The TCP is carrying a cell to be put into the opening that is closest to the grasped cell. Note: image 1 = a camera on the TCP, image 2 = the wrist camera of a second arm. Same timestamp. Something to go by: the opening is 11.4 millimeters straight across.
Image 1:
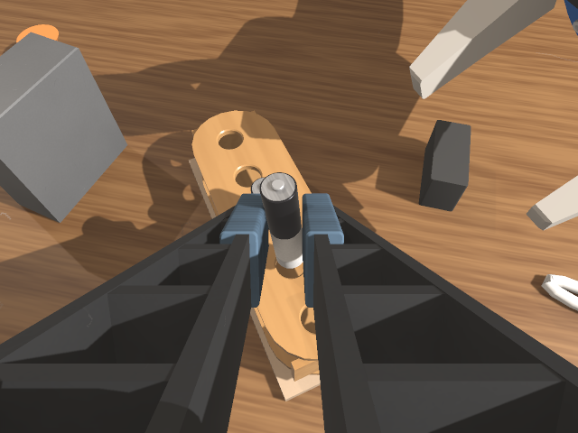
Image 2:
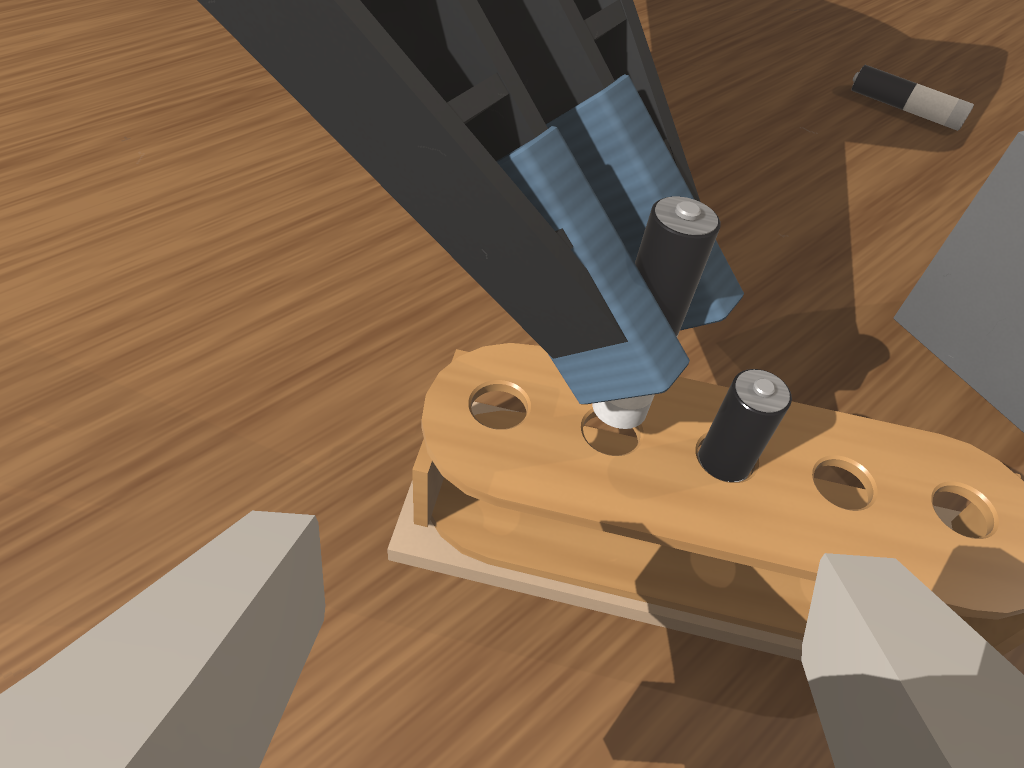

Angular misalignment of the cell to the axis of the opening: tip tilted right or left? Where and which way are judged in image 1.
Right
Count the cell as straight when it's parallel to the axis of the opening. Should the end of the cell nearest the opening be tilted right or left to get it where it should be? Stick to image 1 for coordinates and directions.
left
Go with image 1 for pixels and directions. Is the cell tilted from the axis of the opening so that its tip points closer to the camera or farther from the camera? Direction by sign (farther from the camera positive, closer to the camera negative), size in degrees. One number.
0
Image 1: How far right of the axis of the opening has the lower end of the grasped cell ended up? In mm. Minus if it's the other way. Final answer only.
0
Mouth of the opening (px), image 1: (290, 263)
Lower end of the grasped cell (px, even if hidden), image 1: (290, 255)
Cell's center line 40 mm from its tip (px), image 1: (279, 194)
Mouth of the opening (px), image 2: (612, 429)
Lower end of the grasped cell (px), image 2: (619, 408)
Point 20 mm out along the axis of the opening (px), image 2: (633, 363)
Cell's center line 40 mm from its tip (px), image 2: (679, 236)
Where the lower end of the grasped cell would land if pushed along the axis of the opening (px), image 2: (612, 429)
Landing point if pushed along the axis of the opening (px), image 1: (290, 263)
